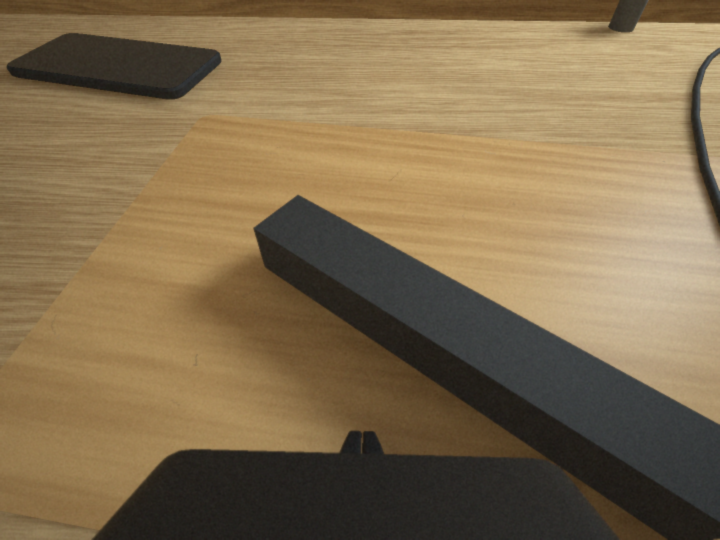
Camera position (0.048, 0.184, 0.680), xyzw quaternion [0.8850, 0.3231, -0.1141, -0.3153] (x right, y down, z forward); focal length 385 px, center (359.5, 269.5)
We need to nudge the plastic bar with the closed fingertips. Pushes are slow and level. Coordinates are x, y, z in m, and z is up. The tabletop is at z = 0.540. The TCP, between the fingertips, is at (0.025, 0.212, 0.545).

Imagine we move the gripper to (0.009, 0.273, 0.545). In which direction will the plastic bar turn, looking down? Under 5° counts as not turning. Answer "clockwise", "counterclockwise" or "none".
clockwise

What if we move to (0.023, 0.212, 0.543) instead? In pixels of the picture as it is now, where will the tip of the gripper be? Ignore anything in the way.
(356, 437)

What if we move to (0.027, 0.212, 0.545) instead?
(366, 445)
